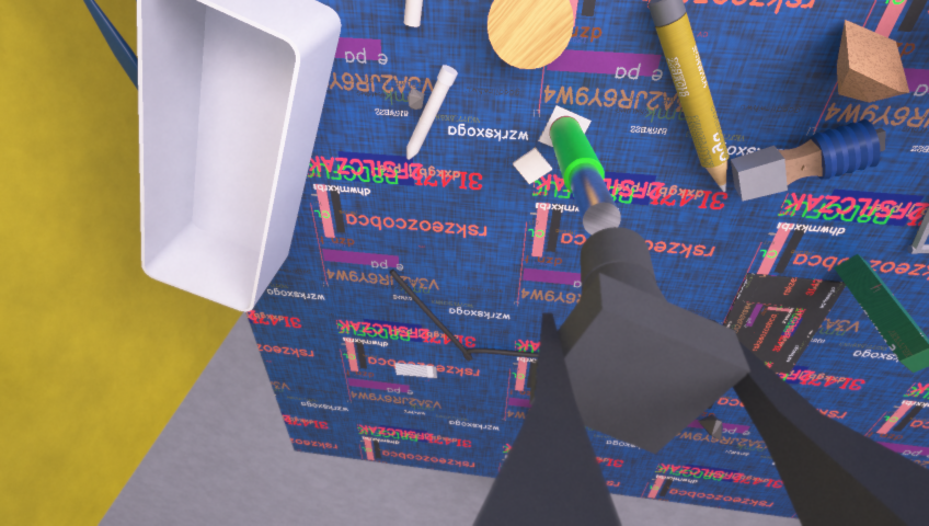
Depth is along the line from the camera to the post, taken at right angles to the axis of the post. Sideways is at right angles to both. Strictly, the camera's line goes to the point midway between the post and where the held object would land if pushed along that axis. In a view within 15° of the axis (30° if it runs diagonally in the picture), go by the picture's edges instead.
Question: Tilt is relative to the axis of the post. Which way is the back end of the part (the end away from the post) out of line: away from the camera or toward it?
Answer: Away from the camera
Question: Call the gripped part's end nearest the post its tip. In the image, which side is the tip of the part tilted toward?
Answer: Right
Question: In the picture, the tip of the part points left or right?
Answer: right
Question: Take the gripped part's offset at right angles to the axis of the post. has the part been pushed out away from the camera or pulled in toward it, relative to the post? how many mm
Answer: pushed out away from the camera, 1 mm
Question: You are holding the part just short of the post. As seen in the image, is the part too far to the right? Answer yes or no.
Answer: No
